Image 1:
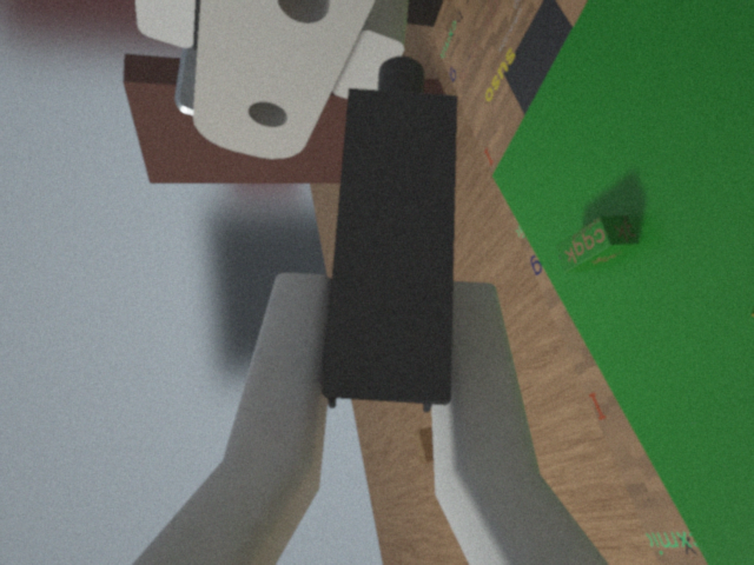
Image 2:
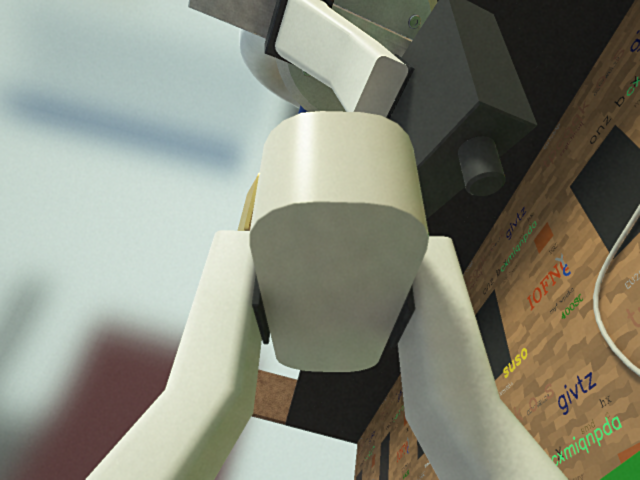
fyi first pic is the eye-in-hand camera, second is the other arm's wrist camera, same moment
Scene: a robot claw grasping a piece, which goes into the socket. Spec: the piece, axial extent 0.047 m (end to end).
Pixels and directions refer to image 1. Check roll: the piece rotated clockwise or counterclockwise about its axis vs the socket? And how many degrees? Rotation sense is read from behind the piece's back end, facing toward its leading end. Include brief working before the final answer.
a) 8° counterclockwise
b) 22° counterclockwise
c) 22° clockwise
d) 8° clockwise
Across its leading end, its midline runs from (377, 121) to (414, 124)
Matched to the socket, that would run from (378, 117) to (412, 127)
So it's rolled about 22° counterclockwise
Answer: b
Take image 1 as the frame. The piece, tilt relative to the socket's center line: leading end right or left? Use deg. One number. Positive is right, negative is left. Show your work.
Leading end at (395, 122)
30 mm back along its center line: (386, 287)
If it were straight, that would be at (393, 284)
The difference has a component of 5.6 px left
At about 6.22 px/mm, that's 5.6 / 6.22 = 0.9 mm
Its back end leans asin(0.9 / 30) = 2° that way, so its leading end points right
Answer: 2
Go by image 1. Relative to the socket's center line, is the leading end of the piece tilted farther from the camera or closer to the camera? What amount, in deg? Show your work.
If it were straight, the piece would be seen about 53° from end-on
It's seen about 57° from end-on
Its back end leans 57 - 53 = 4° farther from the camera, so its leading end points closer to the camera
Answer: 4° closer
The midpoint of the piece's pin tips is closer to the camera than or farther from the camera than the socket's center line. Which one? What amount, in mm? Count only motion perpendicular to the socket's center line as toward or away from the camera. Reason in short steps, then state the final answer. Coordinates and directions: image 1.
Image 1: leading end at (395, 122), socket at (283, 66)
Image 2: leading end at (438, 224), socket at (342, 239)
Let g be the gap along the axis, d the offset away from image 1's camera, and s the offset to the right in image 1
s ≈ 19.9 mm
In image 1 it looks 5.0 mm out along the axis: 0.74 g + 0.66 d - 0.1 s = 5.0
In image 2 it looks 20.0 mm across the axis (right is positive): 0.36 d + 0.93 s = 20.0
Solving: g = 5.7 mm, d = 4.1 mm
Answer: 4.1 mm farther
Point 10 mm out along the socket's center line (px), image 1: (277, 116)
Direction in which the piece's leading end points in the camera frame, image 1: [0.06, -0.97, 0.24]
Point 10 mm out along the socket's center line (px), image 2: (342, 201)
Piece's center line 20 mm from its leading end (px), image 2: (426, 153)
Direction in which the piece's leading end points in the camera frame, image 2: [-0.02, 0.86, -0.52]
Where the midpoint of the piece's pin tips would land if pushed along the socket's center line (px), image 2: (443, 248)
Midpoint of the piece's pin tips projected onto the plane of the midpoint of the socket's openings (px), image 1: (396, 94)
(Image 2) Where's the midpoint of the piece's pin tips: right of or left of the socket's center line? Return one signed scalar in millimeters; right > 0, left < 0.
19.2
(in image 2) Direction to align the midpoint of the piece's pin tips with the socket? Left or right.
Left
